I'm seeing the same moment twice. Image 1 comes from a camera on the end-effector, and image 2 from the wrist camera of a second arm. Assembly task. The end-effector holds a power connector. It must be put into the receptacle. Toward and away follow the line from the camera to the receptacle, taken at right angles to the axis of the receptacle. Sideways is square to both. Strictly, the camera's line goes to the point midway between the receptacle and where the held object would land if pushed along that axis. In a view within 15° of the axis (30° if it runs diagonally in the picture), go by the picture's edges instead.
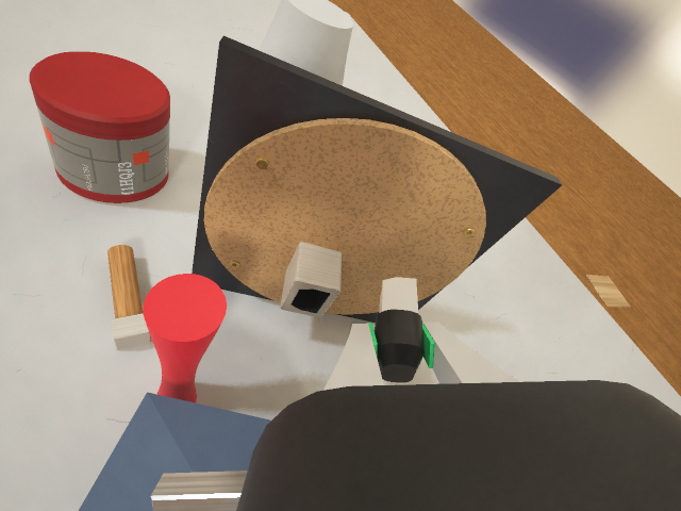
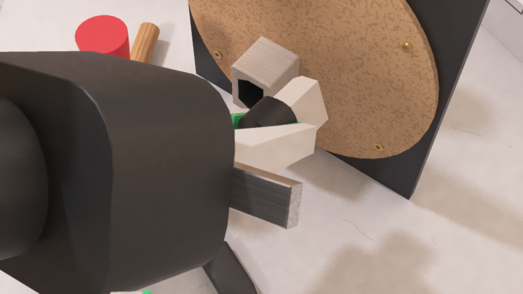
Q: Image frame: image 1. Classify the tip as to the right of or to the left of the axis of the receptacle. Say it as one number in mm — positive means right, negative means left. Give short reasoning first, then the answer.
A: Tip at (396, 290), receptacle at (309, 300)
Gap along the axis ≈ 2.0 mm
Pushed straight in, it lands at (396, 286)
Its miss has a component of 86.9 px right
Scale that way ≈ 2.15 px/mm
Offset = 86.9 / 2.15 = 40.4 mm
So: +40.4
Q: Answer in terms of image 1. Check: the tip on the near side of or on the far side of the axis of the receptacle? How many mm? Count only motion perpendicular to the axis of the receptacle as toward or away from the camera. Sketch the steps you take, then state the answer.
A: Image 1: tip at (396, 290), receptacle at (309, 300)
Image 2: tip at (310, 95), receptacle at (250, 96)
Let g be the gap along the axis, d the offset away from image 1's camera, and s the offset to the right in image 1
s ≈ 40.4 mm
In image 1 it looks -7.5 mm out along the axis: 0.85 g + 0.51 d - 0.07 s = -7.5
In image 2 it looks 17.6 mm across the axis (right is positive): 0.75 d + 0.66 s = 17.6
Solving: g = 1.8 mm, d = -12.1 mm
So: Near side, 12.1 mm
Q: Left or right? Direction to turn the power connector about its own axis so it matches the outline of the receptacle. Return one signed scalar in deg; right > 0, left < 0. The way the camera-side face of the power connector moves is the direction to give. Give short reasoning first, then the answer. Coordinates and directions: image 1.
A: Across its tip, its midline runs from (381, 289) to (412, 291)
Matched to the receptacle, that would run from (382, 286) to (410, 294)
So it's rolled about 22° left
So: +22
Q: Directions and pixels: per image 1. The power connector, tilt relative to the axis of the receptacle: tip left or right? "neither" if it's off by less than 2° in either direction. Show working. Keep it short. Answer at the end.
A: Tip at (396, 290)
30 mm back along its center line: (397, 354)
If it were straight, that would be at (402, 355)
The difference has a component of 5.4 px left
At about 2.57 px/mm, that's 5.4 / 2.57 = 2.1 mm
Its back end leans asin(2.1 / 30) = 4° that way, so its tip points right
So: Right
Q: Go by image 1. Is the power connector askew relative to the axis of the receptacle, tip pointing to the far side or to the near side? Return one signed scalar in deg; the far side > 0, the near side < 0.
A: +2
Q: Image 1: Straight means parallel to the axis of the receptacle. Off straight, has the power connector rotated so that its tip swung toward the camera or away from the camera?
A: Away from the camera
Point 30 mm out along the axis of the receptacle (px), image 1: (303, 361)
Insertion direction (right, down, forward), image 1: [0.01, -0.77, 0.64]
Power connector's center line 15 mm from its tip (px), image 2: (287, 117)
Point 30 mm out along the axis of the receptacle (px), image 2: (209, 139)
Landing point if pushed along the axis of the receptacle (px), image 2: (313, 92)
